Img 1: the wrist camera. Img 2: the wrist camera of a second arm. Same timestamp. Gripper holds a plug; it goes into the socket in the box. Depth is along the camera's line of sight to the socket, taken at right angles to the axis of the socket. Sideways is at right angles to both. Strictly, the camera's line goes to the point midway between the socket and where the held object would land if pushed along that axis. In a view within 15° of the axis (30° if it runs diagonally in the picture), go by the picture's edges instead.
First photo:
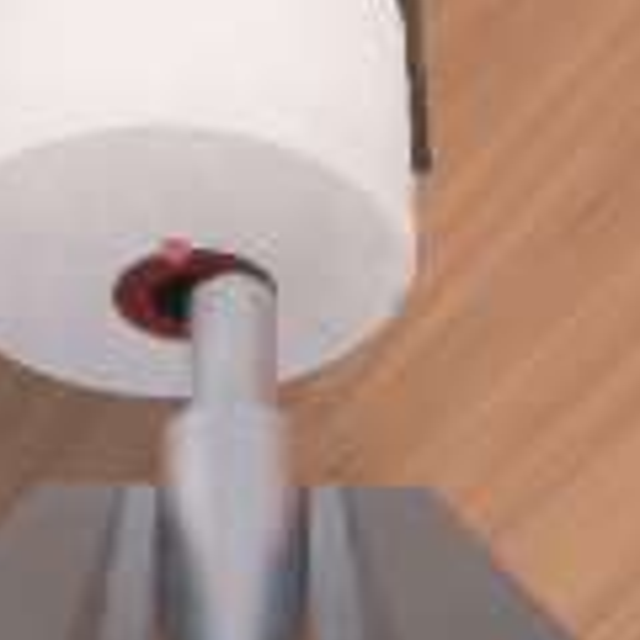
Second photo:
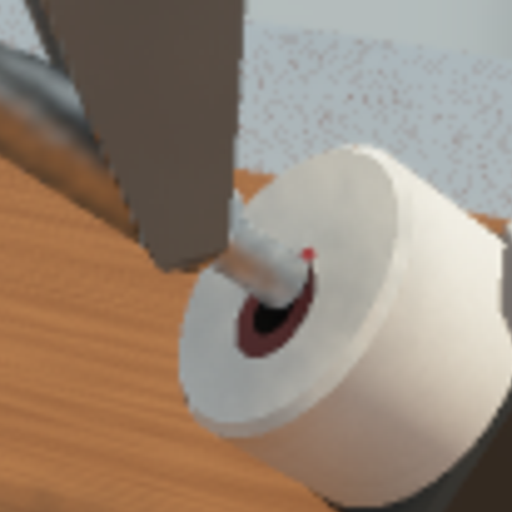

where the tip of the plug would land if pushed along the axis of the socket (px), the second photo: (304, 294)
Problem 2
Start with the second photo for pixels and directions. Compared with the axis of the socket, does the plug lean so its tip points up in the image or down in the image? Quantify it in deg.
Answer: 0.0 degrees
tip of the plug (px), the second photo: (292, 286)
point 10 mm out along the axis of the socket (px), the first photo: (194, 428)
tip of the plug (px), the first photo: (233, 290)
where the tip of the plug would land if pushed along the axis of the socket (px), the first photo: (233, 269)
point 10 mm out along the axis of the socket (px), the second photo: (199, 259)
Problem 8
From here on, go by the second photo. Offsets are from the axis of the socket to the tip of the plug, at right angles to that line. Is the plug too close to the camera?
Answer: Yes.
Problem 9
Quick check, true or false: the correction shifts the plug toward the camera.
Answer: False
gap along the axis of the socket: 2 mm
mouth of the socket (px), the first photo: (195, 297)
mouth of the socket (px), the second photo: (274, 308)
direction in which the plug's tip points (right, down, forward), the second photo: [0.74, 0.45, 0.50]
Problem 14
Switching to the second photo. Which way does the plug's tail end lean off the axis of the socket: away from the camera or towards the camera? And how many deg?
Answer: 0.0 degrees
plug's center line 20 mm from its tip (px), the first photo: (233, 573)
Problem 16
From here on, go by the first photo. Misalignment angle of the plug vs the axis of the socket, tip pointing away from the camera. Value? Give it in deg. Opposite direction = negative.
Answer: 0.0
